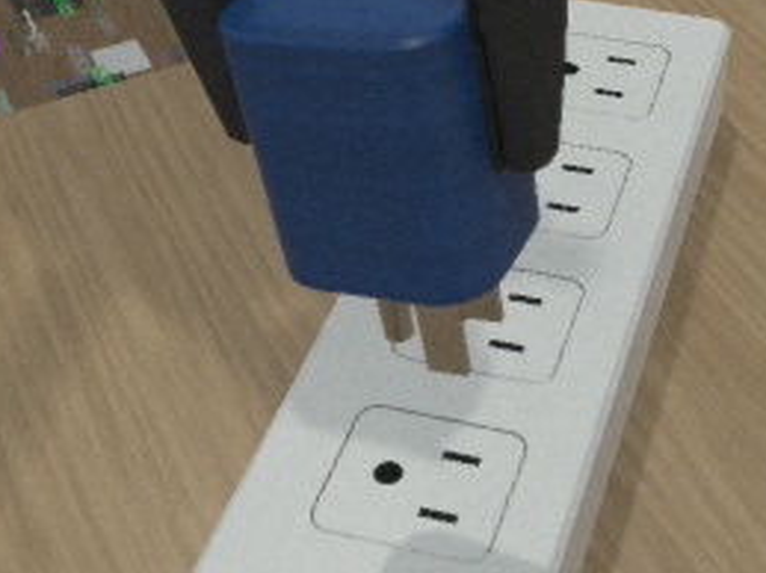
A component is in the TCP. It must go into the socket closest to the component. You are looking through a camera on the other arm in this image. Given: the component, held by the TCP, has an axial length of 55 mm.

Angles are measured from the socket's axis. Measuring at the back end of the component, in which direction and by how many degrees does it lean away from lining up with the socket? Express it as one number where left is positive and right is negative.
+6°
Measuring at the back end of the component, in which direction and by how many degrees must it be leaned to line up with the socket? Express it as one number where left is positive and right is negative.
-6°
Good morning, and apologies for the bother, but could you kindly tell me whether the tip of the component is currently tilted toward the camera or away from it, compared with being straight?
Toward
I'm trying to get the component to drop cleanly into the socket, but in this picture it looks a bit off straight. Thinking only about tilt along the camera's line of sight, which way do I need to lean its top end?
Toward the camera
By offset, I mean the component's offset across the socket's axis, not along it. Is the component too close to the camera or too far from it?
Too close
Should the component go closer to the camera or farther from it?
Farther
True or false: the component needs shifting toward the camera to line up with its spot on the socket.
False
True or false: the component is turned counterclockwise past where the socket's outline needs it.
False
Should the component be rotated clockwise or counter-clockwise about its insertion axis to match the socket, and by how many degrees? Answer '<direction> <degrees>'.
counter-clockwise 5
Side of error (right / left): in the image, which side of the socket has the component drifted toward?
Right
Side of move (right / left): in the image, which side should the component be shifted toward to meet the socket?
Left
